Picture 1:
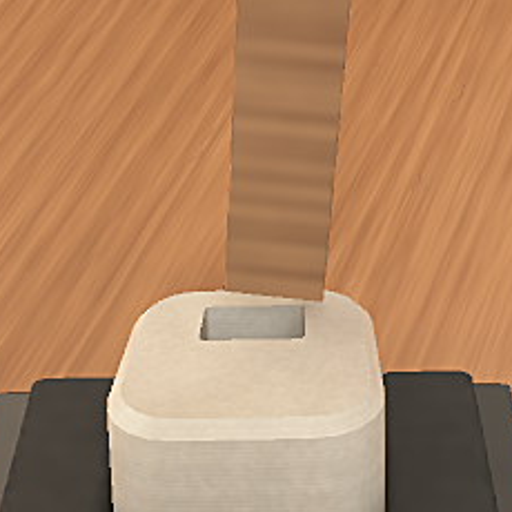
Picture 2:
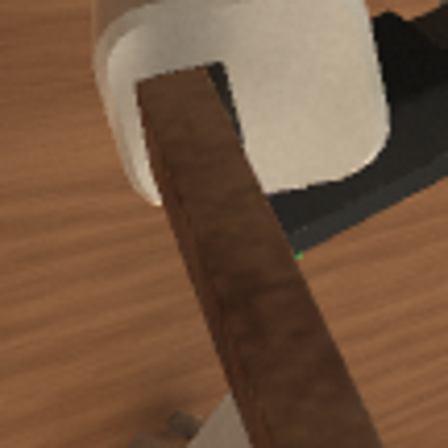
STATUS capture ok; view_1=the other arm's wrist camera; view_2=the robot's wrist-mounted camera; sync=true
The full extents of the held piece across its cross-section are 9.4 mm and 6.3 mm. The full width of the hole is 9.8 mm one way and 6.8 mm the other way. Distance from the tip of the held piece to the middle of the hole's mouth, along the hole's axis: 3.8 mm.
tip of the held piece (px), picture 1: [276, 277]
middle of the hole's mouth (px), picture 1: [253, 322]
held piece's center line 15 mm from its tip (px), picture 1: [286, 137]
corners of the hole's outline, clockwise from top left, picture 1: [205, 306], [304, 304], [304, 338], [198, 340]
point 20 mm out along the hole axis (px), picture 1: [247, 119]
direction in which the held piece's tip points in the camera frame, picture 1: [-0.07, 0.94, 0.34]
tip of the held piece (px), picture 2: [177, 119]
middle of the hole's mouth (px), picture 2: [198, 112]
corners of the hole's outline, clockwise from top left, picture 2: [148, 76], [223, 60], [246, 146], [173, 163]
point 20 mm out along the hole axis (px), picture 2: [210, 249]
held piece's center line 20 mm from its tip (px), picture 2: [224, 233]
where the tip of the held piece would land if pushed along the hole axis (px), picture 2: [176, 95]
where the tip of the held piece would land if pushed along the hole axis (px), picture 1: [277, 314]

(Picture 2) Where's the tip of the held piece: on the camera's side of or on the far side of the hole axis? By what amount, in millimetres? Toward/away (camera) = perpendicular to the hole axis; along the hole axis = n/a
2 mm to the camera's side

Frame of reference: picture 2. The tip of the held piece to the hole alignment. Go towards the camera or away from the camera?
away

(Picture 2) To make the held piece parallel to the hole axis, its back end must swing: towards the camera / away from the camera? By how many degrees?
6.4° away

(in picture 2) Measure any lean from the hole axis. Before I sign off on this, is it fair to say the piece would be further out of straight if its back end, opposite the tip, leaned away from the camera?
No

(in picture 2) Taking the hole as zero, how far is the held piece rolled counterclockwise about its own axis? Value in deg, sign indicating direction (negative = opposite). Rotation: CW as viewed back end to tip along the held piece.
-4.8

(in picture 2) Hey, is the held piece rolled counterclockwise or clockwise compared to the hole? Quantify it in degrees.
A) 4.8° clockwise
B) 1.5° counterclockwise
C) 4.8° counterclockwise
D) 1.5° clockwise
A

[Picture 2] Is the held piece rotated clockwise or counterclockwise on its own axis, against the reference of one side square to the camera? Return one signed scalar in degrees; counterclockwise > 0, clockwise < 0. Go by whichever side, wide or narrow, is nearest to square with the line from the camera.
-10.6

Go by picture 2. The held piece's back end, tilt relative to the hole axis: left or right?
right

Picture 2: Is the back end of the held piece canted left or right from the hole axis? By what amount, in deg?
8.7° right
